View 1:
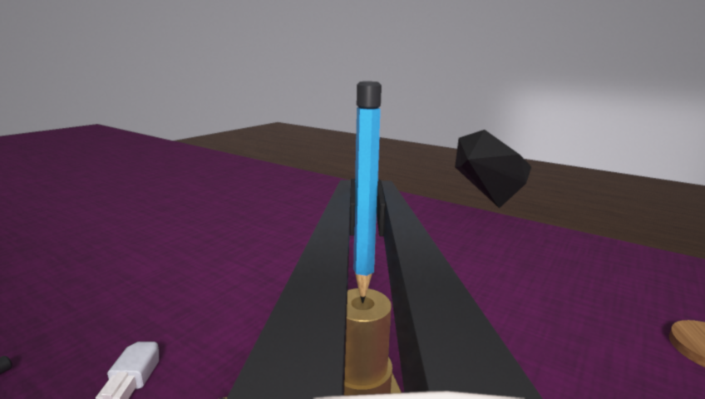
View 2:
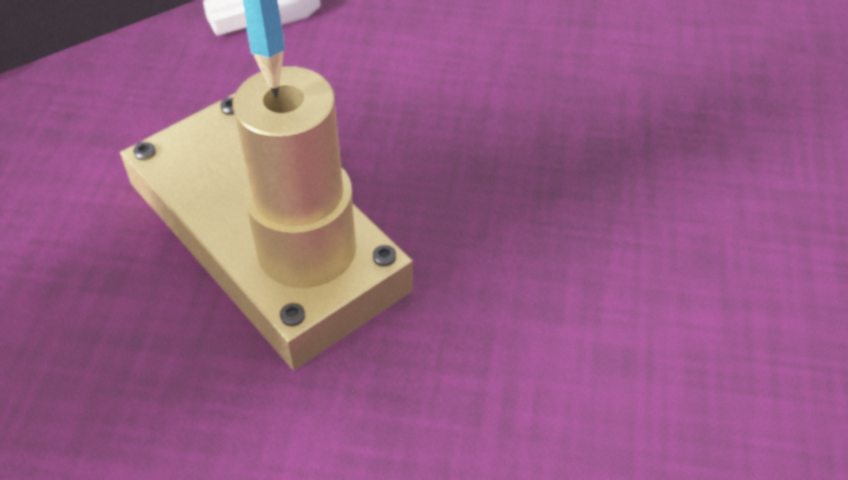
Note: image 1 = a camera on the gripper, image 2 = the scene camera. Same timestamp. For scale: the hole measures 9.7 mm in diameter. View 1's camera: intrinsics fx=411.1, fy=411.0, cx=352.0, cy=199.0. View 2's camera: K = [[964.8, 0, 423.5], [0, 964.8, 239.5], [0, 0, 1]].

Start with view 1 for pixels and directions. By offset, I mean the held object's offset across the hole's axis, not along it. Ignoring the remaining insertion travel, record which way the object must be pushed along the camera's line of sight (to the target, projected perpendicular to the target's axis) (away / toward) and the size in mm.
Away, 1.6 mm
